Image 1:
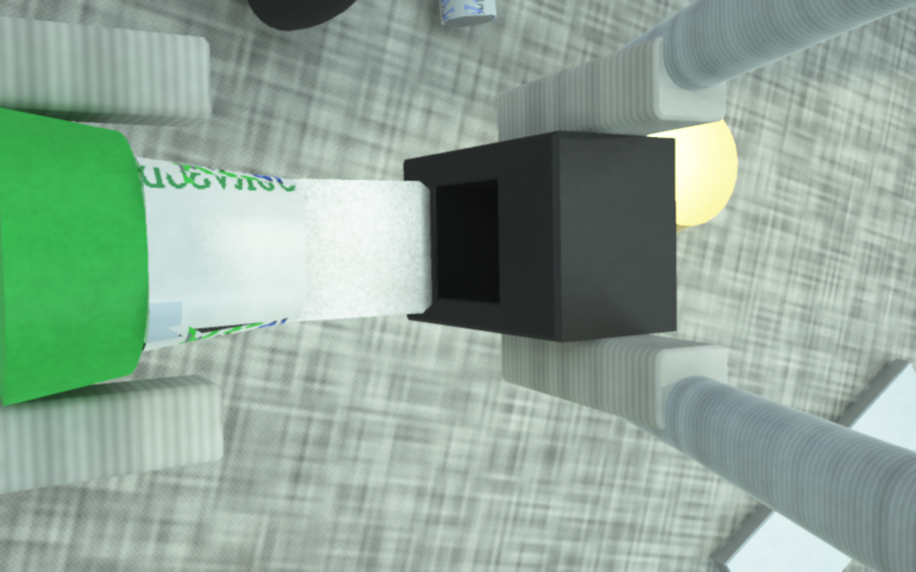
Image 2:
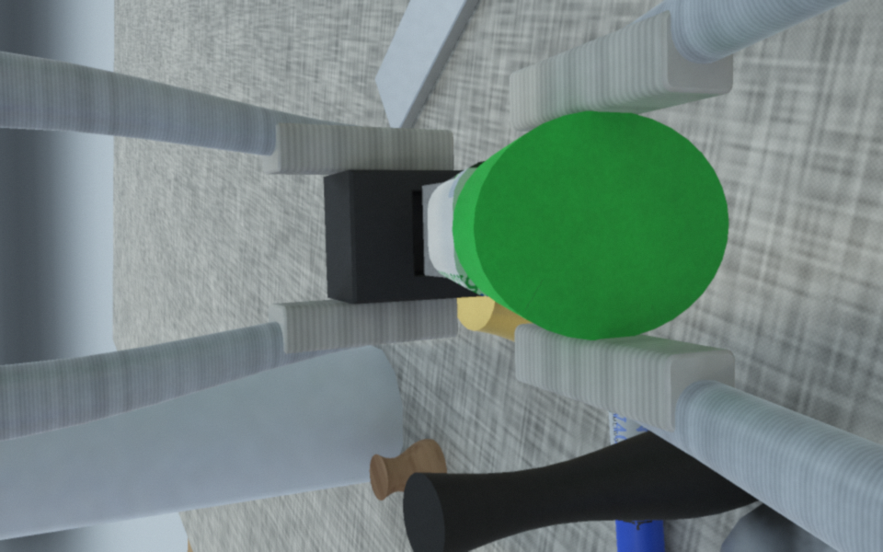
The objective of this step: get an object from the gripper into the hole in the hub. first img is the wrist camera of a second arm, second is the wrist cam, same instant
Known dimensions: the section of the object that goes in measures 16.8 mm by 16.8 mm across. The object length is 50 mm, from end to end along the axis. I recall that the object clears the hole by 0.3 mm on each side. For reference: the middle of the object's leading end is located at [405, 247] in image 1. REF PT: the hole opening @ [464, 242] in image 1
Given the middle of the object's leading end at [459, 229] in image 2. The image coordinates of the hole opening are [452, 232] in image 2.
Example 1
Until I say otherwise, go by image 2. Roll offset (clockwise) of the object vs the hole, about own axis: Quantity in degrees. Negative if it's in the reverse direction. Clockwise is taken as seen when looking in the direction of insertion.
0.0

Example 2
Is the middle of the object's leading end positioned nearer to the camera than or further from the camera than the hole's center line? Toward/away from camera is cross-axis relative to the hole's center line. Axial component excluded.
nearer

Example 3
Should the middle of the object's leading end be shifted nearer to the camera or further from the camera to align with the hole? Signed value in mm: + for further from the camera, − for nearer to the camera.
3.6

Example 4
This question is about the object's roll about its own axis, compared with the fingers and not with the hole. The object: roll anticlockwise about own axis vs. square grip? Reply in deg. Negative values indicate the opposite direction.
0.0

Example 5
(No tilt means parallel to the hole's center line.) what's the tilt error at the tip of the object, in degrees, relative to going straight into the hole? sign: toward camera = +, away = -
+1.6°

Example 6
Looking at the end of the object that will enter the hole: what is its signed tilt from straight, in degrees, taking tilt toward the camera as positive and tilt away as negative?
1.6°

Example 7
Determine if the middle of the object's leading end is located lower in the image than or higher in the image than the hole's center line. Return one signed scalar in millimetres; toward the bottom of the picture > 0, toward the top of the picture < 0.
-0.5

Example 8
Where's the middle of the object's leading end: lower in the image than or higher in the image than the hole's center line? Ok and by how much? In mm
higher, 0.5 mm

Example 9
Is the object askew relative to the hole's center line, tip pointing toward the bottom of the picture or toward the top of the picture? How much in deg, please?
0.0 deg

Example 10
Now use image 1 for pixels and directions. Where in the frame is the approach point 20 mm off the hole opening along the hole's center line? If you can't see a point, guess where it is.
[339, 244]

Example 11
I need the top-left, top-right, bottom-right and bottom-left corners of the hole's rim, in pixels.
[434, 186], [496, 179], [498, 303], [436, 297]

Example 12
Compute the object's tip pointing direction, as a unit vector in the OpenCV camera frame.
[0.87, -0.04, 0.50]

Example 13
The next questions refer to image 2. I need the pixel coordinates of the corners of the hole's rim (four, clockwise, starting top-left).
[412, 191], [489, 190], [491, 272], [415, 275]

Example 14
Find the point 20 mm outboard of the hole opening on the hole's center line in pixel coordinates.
[494, 231]

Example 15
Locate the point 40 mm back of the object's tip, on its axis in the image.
[572, 226]

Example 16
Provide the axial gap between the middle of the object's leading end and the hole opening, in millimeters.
11.9 mm

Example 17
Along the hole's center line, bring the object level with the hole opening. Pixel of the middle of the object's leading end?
[436, 230]

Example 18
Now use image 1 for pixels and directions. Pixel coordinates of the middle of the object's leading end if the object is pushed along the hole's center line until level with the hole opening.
[478, 245]

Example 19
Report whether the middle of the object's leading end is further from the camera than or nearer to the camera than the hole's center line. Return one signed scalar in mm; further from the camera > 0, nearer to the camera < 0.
-3.6

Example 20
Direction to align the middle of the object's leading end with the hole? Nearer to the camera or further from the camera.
further

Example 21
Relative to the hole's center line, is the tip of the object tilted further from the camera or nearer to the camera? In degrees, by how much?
nearer, 1.6 deg

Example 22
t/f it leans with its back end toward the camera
false
